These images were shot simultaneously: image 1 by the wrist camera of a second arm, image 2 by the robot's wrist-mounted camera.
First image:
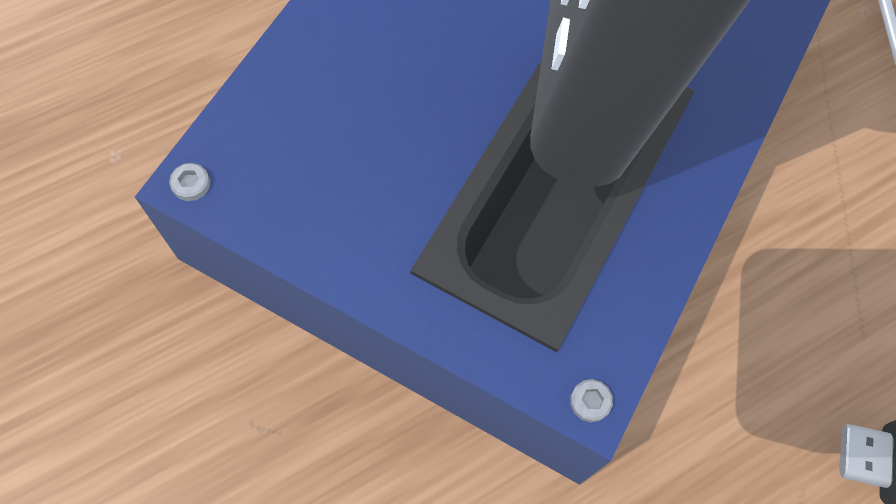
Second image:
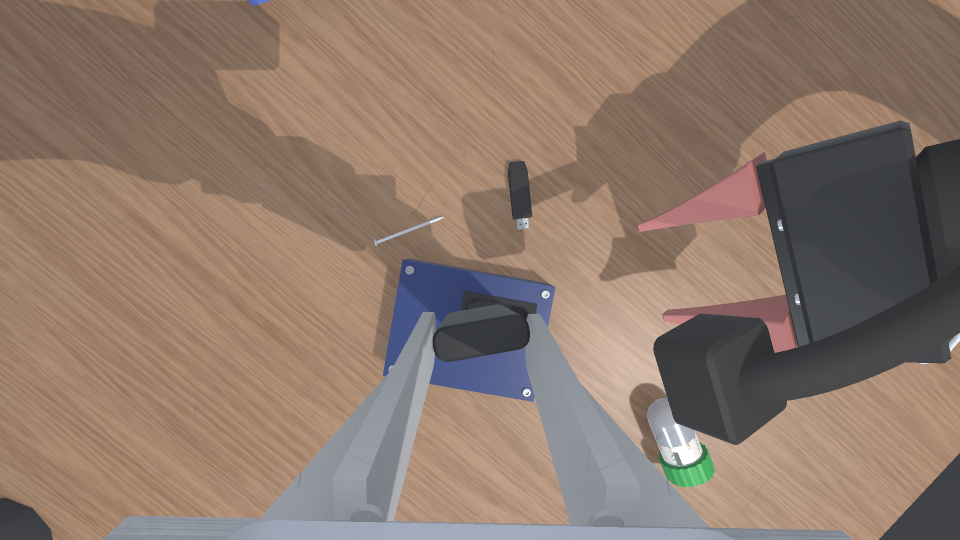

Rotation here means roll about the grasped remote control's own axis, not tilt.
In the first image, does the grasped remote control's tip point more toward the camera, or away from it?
Away
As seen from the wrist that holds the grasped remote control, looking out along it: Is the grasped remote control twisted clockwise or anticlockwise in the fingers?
Anticlockwise
